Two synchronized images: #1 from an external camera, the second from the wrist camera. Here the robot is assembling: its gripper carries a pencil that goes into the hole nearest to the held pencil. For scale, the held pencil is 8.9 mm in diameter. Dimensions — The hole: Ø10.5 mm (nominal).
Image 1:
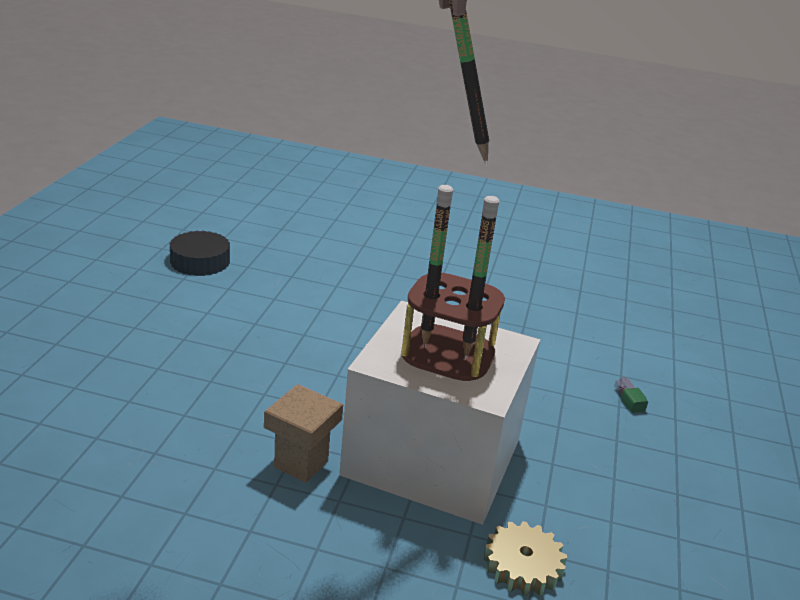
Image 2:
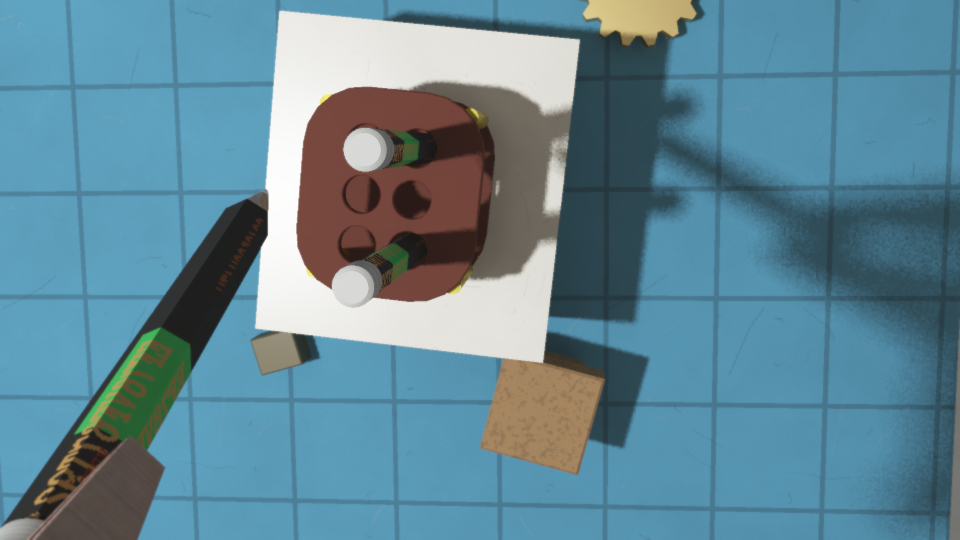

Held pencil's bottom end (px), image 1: [486, 166]
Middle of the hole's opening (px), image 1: [459, 290]
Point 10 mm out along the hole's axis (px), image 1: [461, 276]
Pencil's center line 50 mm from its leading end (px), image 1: [471, 84]
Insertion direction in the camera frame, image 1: [-0.10, 0.85, 0.51]
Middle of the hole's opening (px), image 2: [361, 194]
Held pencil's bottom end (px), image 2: [266, 191]
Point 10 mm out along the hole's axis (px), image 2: [354, 196]
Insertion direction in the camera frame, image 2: [0.09, -0.12, 0.99]
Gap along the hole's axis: 86 mm
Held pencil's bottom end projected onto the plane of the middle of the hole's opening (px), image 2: [356, 177]
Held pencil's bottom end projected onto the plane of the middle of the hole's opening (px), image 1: [467, 290]
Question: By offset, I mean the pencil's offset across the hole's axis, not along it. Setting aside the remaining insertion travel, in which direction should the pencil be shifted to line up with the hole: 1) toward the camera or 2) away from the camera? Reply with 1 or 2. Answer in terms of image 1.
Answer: 1
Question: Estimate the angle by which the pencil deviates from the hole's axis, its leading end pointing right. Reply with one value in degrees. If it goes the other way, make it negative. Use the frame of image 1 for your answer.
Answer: 18
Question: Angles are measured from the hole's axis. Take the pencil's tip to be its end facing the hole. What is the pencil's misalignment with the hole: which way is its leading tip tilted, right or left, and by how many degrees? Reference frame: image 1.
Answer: Right, 18 degrees
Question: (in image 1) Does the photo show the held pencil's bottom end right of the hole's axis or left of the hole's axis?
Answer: Right
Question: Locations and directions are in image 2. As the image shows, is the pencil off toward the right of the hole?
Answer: No
